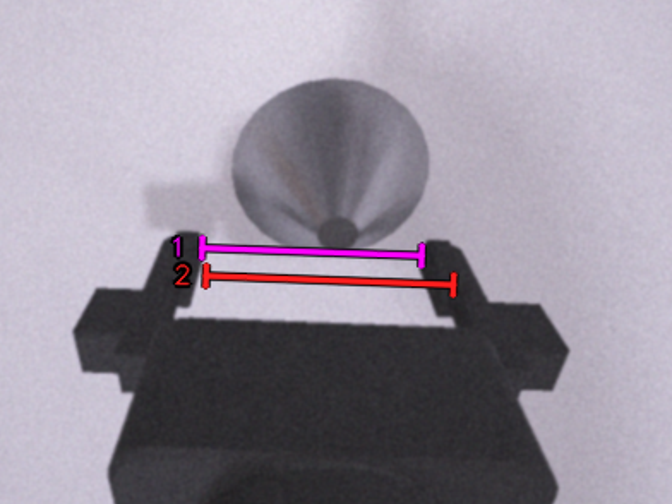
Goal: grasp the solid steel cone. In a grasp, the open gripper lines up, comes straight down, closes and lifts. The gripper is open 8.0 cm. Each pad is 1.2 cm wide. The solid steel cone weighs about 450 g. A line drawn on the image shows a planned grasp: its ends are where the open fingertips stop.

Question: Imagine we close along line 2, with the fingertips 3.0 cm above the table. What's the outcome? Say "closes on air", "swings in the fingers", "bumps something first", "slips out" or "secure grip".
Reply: closes on air
